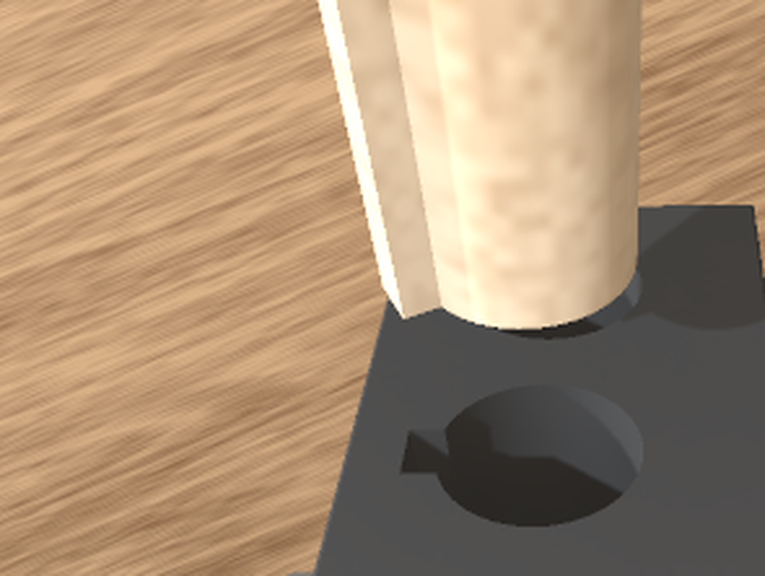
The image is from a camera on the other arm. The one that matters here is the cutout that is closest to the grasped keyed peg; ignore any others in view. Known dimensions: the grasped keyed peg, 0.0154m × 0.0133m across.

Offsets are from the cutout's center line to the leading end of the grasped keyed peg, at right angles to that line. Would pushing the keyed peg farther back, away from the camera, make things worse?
Yes
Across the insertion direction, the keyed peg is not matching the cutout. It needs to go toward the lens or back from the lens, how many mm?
Toward the lens, 3.5 mm.
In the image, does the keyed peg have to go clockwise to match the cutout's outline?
Yes.
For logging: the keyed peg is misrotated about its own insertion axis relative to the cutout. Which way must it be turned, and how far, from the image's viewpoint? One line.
clockwise 29 degrees
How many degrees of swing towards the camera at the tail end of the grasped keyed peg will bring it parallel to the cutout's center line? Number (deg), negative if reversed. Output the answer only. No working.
-3
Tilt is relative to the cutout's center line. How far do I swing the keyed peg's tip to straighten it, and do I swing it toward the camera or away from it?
3°, toward the camera
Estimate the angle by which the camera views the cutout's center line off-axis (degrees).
48
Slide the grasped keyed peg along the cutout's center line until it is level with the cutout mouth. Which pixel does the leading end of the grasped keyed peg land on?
(541, 416)
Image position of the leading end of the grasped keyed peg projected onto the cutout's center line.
(524, 292)
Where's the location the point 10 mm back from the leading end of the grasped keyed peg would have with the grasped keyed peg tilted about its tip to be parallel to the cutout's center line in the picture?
(513, 88)
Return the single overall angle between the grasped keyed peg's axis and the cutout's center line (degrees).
3
